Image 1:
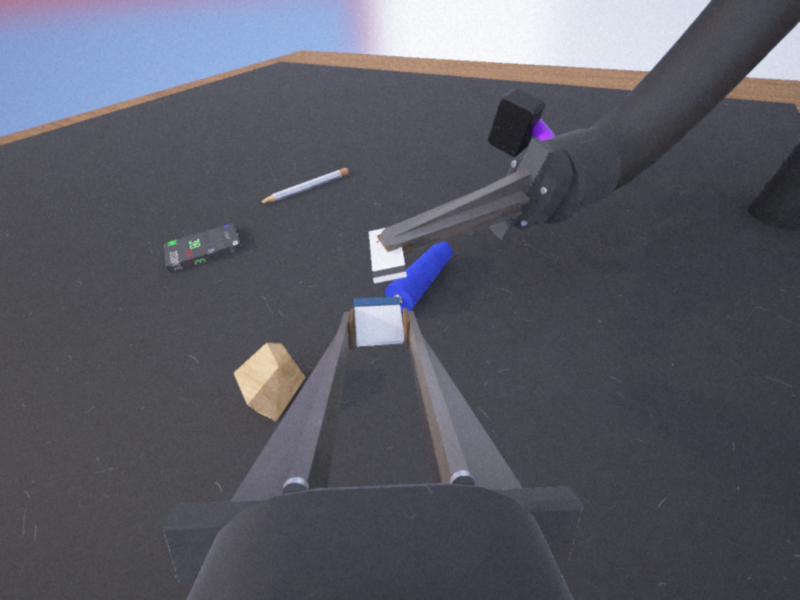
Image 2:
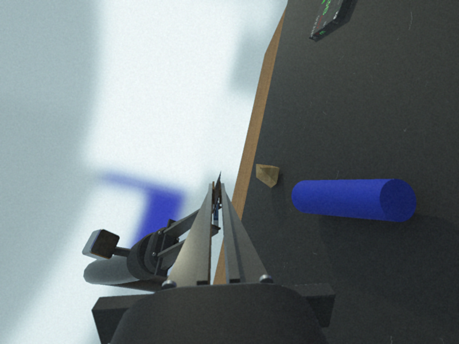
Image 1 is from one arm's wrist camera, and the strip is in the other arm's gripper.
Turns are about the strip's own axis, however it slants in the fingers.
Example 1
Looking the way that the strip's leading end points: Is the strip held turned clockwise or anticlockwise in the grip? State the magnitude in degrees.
16° clockwise
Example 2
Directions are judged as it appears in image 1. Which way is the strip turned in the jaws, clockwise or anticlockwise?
Anticlockwise
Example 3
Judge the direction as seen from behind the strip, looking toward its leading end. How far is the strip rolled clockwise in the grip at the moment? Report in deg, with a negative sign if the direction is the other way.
16
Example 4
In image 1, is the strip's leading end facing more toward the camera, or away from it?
Toward
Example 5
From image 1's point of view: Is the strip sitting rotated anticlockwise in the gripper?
Yes
